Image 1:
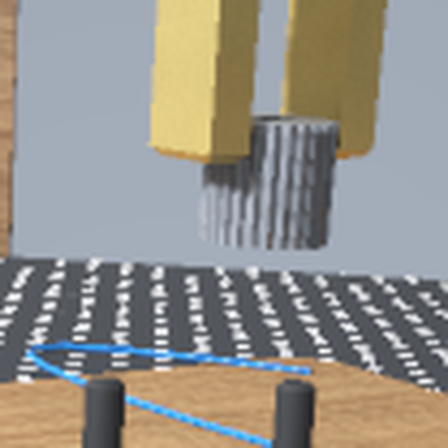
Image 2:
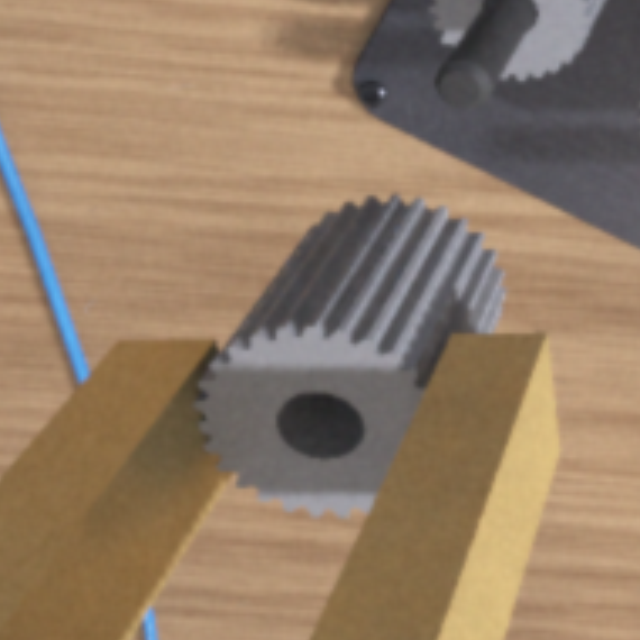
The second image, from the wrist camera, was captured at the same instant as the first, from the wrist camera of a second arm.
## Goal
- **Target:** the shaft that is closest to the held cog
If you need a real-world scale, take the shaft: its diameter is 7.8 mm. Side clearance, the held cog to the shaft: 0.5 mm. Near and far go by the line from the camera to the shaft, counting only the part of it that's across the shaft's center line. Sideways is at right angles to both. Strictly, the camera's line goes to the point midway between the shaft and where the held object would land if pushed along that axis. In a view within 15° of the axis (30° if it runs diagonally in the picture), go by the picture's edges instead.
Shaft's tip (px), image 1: (296, 382)
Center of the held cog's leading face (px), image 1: (263, 239)
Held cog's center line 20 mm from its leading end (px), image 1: (271, 135)
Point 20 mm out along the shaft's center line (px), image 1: (304, 279)
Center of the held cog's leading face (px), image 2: (401, 281)
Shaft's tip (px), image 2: (460, 88)
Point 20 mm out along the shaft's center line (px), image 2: (407, 171)
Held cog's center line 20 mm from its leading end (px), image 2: (332, 403)
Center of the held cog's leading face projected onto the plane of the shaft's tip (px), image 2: (469, 161)
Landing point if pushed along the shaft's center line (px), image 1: (254, 371)
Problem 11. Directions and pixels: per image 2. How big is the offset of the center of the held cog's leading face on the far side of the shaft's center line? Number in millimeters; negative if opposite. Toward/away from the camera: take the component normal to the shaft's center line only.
10.1
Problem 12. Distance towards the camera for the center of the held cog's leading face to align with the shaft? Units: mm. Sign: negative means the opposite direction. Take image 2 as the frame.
10.1
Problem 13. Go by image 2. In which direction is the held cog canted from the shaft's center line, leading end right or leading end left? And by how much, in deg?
0 degrees
